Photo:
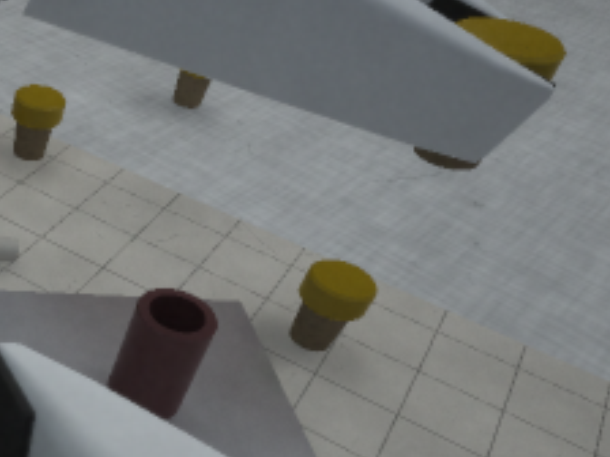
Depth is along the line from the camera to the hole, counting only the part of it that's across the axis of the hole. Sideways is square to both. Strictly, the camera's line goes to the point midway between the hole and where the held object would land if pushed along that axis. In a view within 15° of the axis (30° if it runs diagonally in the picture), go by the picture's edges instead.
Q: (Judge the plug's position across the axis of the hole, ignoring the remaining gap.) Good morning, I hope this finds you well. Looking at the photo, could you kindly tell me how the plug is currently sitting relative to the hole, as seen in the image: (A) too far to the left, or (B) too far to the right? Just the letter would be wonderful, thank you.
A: B
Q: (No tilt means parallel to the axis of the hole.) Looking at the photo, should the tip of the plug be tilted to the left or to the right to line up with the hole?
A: To the left.
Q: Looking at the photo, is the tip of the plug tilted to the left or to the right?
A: To the right.
